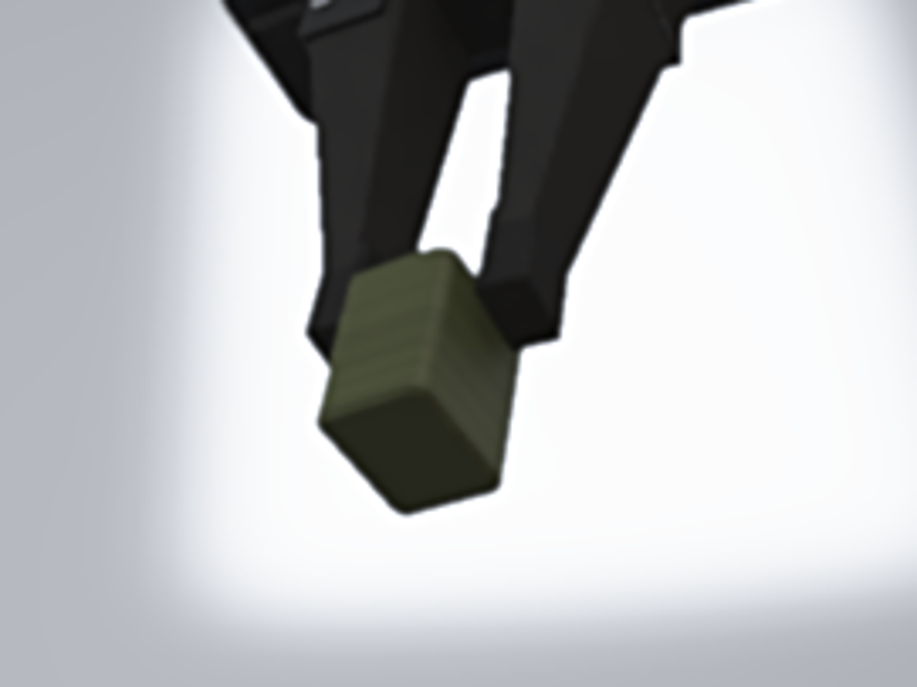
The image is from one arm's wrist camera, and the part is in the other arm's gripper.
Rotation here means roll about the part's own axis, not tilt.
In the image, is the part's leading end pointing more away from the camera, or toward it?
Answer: toward
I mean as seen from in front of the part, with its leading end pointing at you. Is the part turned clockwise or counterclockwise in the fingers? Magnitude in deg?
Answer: counterclockwise, 6°
